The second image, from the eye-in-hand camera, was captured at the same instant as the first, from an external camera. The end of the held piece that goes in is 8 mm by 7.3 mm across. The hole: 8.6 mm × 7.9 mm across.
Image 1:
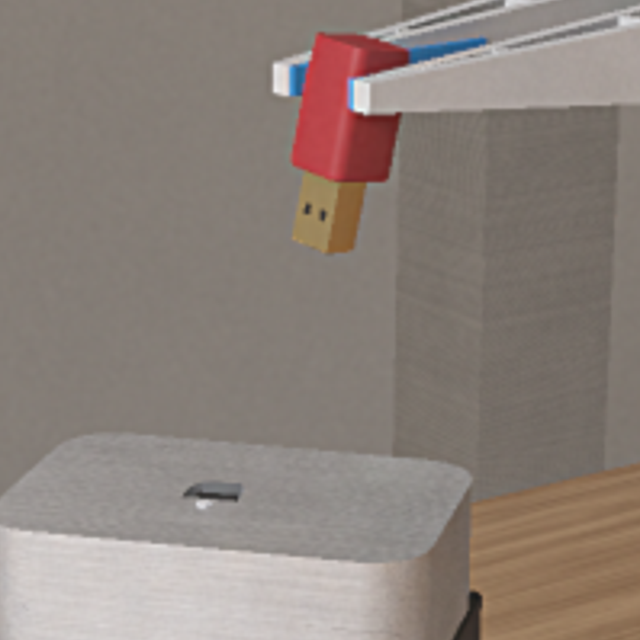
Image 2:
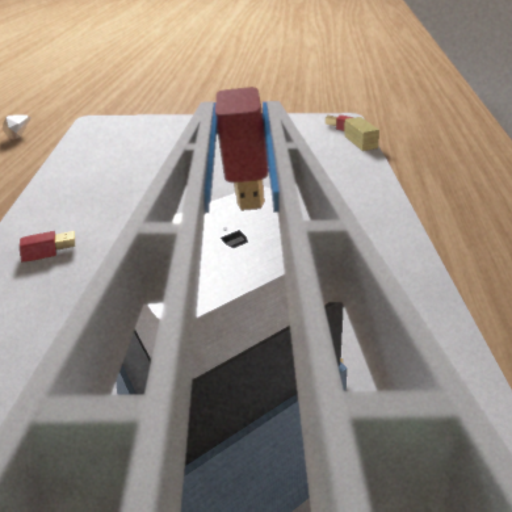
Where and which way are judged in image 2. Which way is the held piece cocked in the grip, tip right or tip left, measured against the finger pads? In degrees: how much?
right, 6°

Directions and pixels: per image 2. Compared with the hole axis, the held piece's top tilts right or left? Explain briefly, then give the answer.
Tip at (250, 201)
30 mm back along its center line: (238, 110)
If it were straight, that would be at (250, 102)
The difference has a component of 11.5 px left
At about 3.85 px/mm, that's 11.5 / 3.85 = 3.0 mm
Its top leans asin(3.0 / 30) = 6° that way, so its tip points right
=> left

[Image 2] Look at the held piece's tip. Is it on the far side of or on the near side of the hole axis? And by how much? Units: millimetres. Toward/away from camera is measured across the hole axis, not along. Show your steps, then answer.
Image 2: tip at (250, 201), hole at (235, 239)
Image 1: tip at (325, 246), hole at (216, 490)
Let g be the gap along the axis, d the offset away from image 2's camera, and s the offset to the right in image 2
s ≈ 5.0 mm
In image 2 it looks 9.7 mm out along the axis: 0.79 g + 0.61 d - 0.01 s = 9.7
In image 1 it looks 38.5 mm out along the axis: 0.94 g - 0.22 d + 0.25 s = 38.5
Solving: g = 33.3 mm, d = -27.1 mm
=> near side, 27.1 mm

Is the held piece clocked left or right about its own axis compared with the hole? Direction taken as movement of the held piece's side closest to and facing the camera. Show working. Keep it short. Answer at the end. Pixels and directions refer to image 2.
Across its tip, its midline runs from (236, 203) to (265, 200)
Matched to the hole, that would run from (238, 208) to (262, 195)
So it's rolled about 32° left
=> left

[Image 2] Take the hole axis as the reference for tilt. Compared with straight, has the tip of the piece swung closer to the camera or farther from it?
farther

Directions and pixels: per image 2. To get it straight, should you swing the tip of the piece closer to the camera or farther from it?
closer
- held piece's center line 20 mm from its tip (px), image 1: (348, 123)
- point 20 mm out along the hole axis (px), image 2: (234, 189)
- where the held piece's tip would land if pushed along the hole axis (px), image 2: (251, 298)
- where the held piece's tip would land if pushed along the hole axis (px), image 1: (323, 444)

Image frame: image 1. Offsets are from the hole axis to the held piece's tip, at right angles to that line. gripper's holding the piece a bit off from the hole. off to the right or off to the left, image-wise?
to the right

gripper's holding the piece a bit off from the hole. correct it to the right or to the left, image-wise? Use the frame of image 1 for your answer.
to the left

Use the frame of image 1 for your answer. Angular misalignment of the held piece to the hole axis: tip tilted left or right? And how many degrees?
left, 10°

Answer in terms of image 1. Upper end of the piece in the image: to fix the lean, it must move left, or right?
left

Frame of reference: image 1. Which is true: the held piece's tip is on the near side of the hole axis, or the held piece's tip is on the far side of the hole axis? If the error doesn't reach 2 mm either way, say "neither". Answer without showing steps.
far side

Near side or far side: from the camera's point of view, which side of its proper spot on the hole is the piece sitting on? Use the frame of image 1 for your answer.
Far side
